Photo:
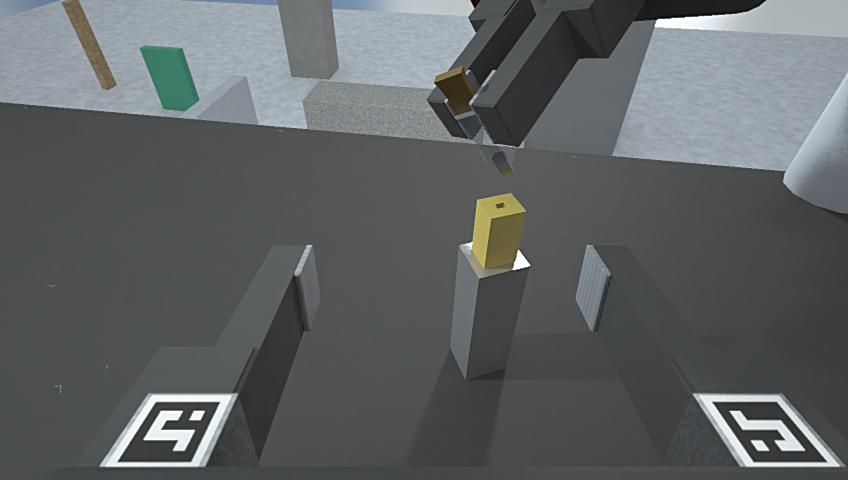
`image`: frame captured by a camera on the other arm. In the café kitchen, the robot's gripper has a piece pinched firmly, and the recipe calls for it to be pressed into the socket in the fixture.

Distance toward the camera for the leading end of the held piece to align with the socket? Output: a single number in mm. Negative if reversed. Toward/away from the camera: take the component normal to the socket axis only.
-1.3
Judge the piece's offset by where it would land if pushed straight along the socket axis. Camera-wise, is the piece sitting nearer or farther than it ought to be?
nearer
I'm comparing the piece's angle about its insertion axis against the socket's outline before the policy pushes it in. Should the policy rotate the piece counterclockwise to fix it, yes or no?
Yes.
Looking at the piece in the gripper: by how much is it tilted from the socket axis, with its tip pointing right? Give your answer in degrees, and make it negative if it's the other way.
28.7
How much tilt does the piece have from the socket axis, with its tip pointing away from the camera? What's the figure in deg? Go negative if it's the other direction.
18.4
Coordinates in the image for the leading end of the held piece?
(508, 171)
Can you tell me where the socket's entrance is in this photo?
(501, 205)
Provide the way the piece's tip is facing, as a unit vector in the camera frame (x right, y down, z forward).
[0.52, 0.52, 0.67]
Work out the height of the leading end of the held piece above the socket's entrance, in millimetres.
18.6 mm
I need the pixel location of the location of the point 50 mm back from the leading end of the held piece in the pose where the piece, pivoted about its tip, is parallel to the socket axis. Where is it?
(528, 48)
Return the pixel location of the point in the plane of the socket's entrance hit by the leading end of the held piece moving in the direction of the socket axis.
(503, 207)
